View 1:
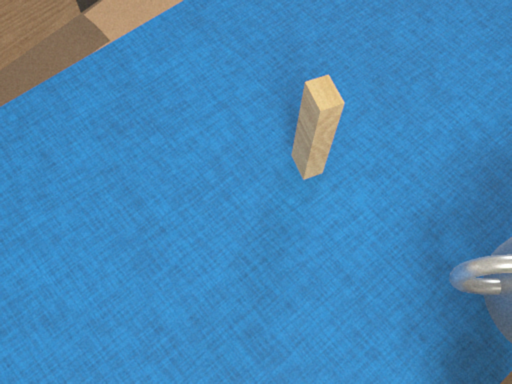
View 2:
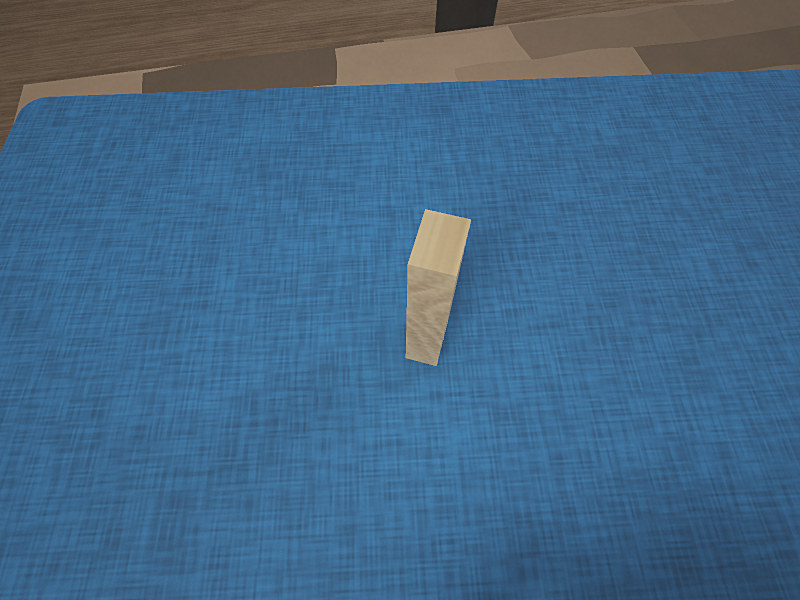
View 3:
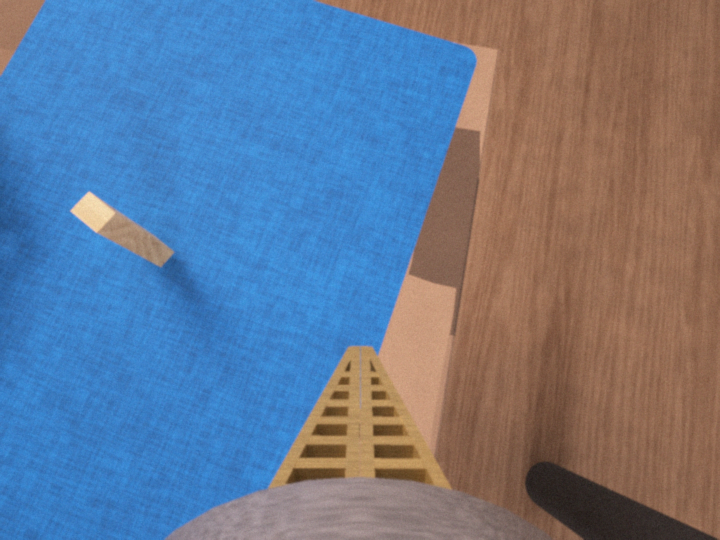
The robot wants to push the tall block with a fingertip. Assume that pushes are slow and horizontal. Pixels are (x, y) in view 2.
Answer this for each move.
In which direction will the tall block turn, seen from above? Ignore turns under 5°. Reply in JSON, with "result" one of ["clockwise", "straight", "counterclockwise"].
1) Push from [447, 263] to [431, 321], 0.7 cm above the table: {"result": "straight"}
